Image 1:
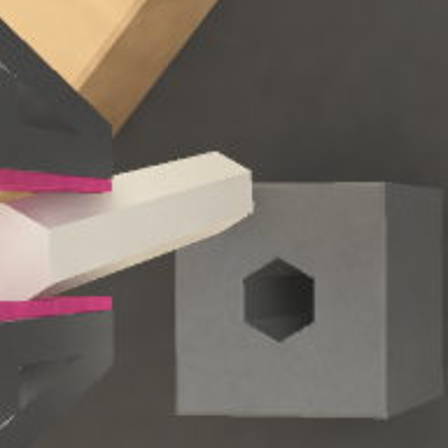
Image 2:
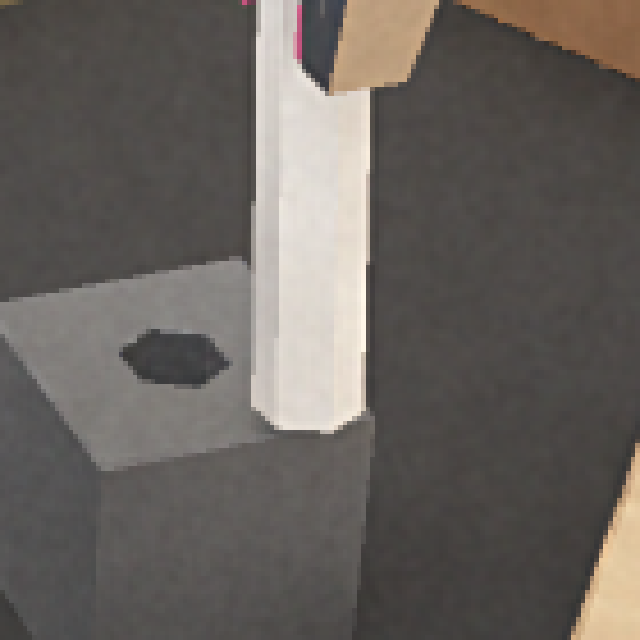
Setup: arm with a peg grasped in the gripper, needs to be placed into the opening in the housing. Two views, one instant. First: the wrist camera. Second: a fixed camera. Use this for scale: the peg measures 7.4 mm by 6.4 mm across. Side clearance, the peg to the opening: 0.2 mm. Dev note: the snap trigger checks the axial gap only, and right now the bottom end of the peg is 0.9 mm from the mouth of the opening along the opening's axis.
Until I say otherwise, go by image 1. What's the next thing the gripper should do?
Tilt the peg's tail end 8° toward the top of the picture, pivoting on its tip. Move the peg 0.0099 m toward the bottom of the picture and 0.0052 m to the near side. Then push it straight in.
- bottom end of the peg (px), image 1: [218, 191]
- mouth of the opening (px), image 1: [277, 300]
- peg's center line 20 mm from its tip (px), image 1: [121, 221]
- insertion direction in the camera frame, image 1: [0.19, 0.00, 0.98]
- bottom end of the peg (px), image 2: [307, 408]
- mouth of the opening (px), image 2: [174, 356]
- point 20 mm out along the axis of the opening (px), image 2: [193, 111]
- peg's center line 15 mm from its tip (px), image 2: [311, 208]
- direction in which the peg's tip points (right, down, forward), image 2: [0.07, 0.92, 0.40]
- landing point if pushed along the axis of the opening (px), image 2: [306, 419]
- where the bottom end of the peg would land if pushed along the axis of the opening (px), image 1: [222, 192]

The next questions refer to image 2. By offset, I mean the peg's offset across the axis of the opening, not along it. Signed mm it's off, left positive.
-9.3 mm

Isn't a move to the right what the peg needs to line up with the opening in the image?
No

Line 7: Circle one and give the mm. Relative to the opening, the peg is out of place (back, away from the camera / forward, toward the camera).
Forward, toward the camera, 6.3 mm
